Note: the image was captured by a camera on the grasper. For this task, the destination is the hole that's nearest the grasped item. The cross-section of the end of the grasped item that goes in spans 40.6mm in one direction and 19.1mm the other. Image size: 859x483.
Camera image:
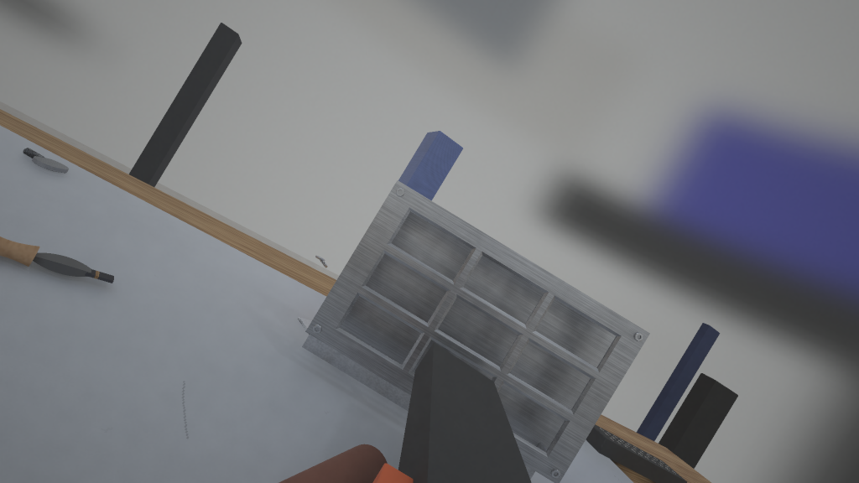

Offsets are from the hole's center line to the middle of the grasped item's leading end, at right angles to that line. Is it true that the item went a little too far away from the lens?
No
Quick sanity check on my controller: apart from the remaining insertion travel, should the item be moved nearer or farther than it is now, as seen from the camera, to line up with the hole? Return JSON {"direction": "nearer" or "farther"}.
{"direction": "farther"}
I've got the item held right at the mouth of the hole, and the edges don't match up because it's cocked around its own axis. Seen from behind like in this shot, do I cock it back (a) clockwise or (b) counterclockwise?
b
